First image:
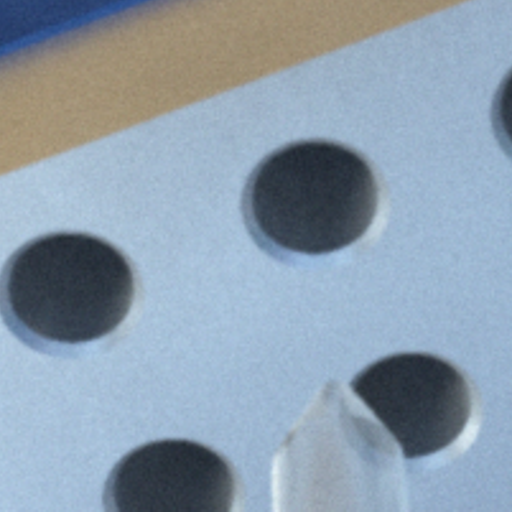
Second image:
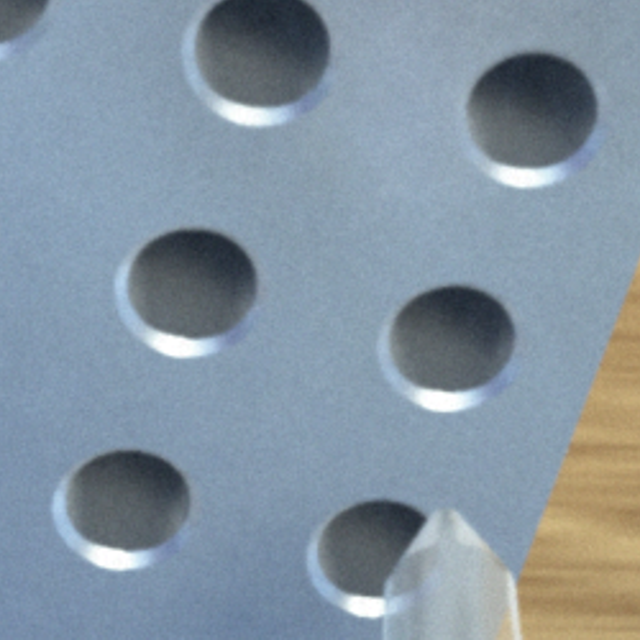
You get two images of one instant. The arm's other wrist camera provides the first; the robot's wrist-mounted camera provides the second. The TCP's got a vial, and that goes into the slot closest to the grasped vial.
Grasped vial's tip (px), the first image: x=334, y=393
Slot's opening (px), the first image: x=315, y=204
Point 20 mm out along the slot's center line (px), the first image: x=321, y=331
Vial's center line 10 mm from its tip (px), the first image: x=339, y=477
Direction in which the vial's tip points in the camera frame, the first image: [-0.05, -0.35, 0.93]
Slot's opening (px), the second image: x=452, y=346
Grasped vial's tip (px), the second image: x=445, y=521
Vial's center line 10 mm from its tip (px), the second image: x=450, y=606
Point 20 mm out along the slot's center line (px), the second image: x=470, y=487
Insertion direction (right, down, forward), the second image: [-0.08, -0.37, 0.93]
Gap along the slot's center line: 25.1 mm
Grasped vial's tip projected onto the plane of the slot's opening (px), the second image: x=425, y=341
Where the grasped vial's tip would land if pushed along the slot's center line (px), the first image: x=326, y=227

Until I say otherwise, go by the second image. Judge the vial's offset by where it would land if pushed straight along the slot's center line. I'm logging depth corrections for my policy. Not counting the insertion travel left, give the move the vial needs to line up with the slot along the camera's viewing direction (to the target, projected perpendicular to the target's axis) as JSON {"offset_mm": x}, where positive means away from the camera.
{"offset_mm": 1.0}

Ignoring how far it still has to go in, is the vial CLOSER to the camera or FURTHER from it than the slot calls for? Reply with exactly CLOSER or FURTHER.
CLOSER

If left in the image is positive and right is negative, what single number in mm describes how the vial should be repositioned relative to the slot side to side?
-2.3 mm

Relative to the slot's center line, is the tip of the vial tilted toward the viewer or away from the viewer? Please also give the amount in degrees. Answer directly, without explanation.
Away, 1.4°

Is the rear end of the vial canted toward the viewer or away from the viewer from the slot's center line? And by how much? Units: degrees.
Toward, 1.4°
